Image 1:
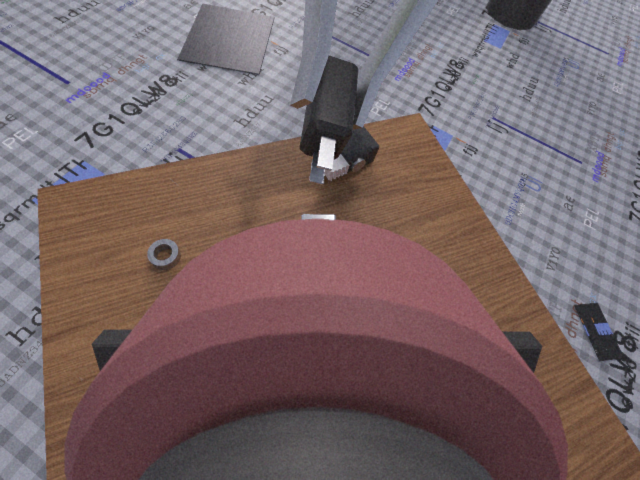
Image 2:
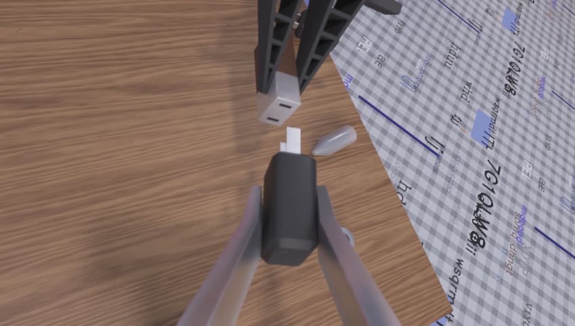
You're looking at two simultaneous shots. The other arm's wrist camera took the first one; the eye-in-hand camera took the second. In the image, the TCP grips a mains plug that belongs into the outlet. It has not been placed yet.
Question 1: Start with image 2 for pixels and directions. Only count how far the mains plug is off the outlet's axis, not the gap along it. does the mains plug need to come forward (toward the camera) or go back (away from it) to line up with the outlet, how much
back, 7.4 mm
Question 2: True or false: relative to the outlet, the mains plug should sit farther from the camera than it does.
True
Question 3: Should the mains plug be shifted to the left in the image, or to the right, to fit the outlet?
It should be shifted to the left.
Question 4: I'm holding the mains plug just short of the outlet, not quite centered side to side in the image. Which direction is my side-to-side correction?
Leftward.
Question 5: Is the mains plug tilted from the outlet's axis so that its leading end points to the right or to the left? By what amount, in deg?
right, 5°
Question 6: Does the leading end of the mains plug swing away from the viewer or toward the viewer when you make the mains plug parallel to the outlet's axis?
toward
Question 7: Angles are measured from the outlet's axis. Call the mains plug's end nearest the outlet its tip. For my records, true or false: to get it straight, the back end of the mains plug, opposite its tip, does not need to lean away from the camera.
False
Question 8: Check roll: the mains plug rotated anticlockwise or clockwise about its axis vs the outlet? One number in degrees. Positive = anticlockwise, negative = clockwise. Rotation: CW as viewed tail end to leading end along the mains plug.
16
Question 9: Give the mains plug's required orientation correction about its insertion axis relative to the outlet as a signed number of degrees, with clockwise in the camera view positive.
16°
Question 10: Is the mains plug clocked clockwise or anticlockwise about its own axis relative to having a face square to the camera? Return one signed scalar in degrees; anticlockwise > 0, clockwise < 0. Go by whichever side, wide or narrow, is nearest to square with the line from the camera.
-14
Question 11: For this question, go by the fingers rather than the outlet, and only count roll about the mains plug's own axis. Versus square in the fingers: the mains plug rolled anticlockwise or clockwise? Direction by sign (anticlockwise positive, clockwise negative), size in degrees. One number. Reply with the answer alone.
-14
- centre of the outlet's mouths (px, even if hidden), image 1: (318, 224)
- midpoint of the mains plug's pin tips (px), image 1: (320, 176)
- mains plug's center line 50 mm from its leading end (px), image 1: (331, 88)
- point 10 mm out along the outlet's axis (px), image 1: (318, 203)
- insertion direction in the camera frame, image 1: [0.00, 0.92, -0.40]
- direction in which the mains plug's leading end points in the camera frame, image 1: [-0.12, 0.91, -0.40]
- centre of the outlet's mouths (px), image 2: (279, 112)
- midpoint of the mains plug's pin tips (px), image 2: (289, 136)
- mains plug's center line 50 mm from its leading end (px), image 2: (288, 237)
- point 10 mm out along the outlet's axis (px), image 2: (280, 129)
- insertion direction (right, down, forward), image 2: [-0.08, -0.87, 0.48]
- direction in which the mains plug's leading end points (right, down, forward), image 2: [0.01, -0.85, 0.53]
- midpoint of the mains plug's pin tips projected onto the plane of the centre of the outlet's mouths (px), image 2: (286, 103)
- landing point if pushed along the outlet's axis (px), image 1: (319, 216)
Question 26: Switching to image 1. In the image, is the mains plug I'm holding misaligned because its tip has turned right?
No
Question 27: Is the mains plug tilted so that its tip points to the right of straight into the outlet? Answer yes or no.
no
